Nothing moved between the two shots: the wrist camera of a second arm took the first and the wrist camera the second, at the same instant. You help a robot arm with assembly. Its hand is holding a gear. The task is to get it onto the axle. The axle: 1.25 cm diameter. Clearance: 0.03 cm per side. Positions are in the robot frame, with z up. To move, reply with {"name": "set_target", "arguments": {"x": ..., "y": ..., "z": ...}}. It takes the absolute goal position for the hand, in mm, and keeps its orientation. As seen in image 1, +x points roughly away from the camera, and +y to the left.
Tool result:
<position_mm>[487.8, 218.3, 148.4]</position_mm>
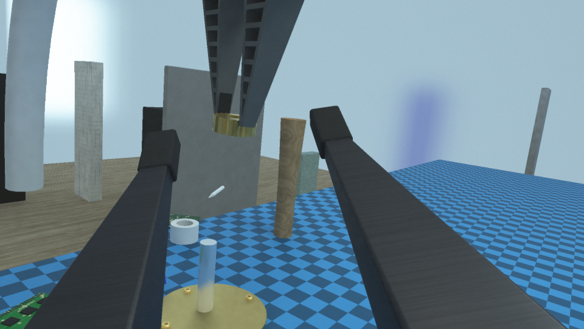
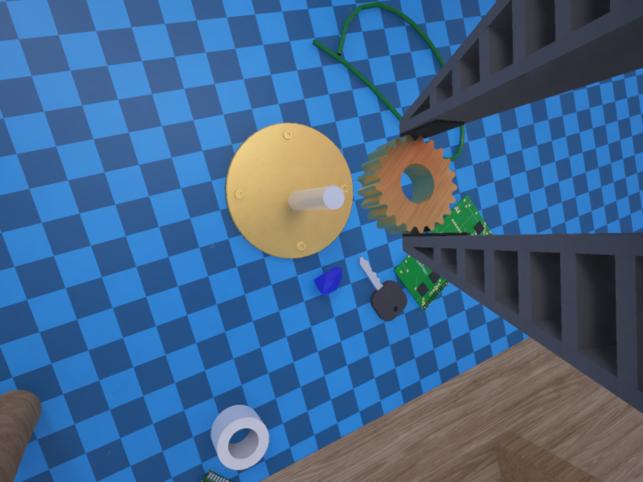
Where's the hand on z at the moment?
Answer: 148.4
